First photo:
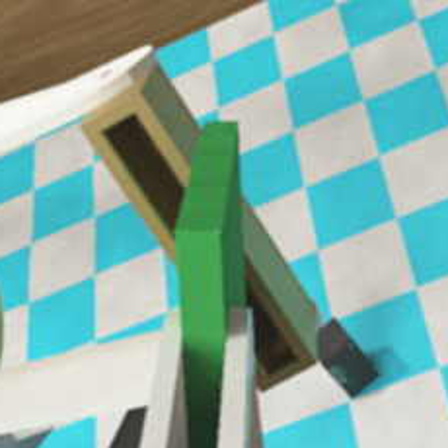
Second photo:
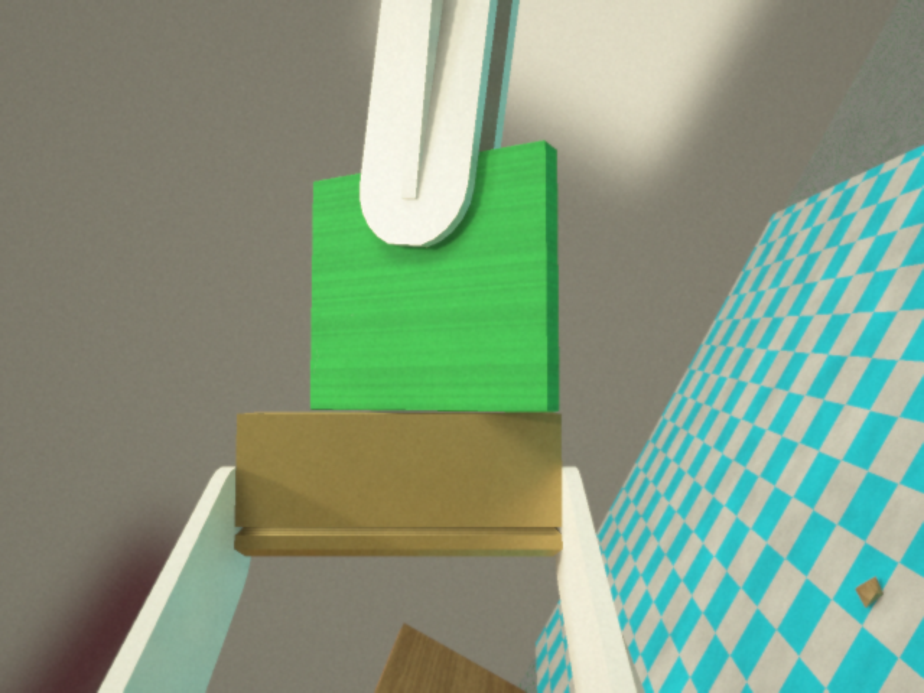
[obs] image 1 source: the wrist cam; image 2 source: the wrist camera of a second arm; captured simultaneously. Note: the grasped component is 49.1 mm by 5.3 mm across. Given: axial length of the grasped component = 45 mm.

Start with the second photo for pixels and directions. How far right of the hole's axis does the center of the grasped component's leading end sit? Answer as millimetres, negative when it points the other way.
4.3

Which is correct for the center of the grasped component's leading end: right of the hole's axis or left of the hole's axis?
right

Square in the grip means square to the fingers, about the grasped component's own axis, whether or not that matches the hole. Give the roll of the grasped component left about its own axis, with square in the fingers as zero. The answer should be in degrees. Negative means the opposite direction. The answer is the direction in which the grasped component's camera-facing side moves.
0.0

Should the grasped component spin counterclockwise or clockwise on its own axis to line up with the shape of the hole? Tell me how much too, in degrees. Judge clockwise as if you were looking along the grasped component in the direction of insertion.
counterclockwise, 29.1 degrees

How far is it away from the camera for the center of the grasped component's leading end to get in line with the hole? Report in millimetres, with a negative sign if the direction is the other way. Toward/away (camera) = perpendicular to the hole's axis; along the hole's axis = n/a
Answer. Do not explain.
-1.8

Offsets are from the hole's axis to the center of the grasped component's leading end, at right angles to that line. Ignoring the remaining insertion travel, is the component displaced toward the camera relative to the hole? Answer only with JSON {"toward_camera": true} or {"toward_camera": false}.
{"toward_camera": false}

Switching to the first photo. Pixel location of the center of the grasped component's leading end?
[227, 266]

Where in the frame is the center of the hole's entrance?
[203, 250]

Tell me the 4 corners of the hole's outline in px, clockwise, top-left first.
[102, 132], [134, 114], [296, 359], [266, 375]

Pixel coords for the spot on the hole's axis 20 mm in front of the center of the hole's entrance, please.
[193, 307]

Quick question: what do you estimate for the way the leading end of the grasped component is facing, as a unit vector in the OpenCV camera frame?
[-0.04, -0.31, 0.95]

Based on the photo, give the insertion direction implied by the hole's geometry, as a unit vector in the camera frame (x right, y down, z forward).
[-0.04, -0.31, 0.95]

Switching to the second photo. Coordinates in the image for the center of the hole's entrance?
[401, 413]

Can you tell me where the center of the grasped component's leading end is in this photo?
[425, 410]

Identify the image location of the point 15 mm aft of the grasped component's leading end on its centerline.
[426, 327]

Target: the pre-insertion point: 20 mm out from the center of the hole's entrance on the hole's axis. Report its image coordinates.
[402, 300]

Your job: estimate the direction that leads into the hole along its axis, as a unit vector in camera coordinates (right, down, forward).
[0.00, 1.00, -0.07]

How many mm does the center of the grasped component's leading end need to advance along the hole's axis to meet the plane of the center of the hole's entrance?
0.4 mm

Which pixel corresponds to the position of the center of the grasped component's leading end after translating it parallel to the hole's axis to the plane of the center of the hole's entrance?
[425, 412]

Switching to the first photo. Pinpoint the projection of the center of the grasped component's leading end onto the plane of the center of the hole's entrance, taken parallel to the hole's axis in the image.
[228, 265]
